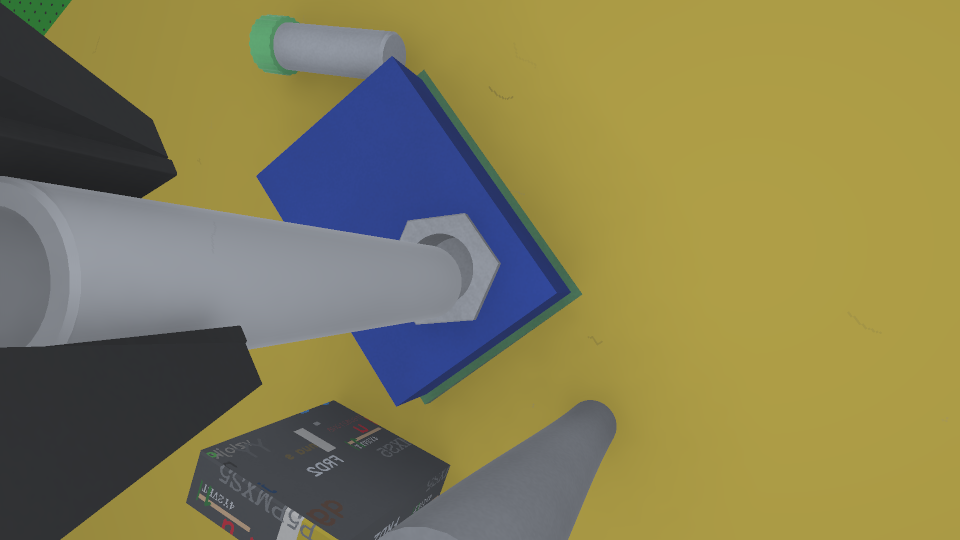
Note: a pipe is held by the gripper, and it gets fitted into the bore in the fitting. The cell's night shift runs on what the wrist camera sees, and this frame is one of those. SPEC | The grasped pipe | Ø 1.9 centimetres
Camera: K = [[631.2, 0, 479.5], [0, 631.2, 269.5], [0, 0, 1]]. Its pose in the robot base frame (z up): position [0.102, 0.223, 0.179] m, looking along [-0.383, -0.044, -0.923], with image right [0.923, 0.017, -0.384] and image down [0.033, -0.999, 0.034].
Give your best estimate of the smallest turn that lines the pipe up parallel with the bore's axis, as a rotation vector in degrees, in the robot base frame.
[0, -3, 0]

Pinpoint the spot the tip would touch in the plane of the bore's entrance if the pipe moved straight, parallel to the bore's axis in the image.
(437, 282)

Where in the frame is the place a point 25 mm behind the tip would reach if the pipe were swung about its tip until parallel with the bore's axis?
(382, 281)

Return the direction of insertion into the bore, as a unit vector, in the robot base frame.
[-0.08, -0.06, -0.99]

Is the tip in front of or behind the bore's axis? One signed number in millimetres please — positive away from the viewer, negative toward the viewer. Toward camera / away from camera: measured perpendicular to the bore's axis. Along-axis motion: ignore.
0

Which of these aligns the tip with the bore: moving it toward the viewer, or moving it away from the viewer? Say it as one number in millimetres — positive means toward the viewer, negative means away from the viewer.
0

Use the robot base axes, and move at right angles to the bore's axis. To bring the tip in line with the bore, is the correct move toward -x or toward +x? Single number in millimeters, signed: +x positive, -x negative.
0

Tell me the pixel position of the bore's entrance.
(439, 269)

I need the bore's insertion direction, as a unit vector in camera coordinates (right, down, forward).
[0.30, 0.03, 0.95]

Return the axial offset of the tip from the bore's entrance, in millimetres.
7

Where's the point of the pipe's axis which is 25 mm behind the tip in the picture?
(386, 282)

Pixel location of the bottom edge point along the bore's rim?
(437, 305)

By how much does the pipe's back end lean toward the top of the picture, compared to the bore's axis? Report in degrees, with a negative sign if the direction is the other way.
0

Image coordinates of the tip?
(426, 282)

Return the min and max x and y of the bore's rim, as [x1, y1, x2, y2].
[406, 233, 473, 305]

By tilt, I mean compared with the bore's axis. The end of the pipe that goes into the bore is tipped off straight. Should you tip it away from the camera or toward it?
toward

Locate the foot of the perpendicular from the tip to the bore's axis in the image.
(428, 268)
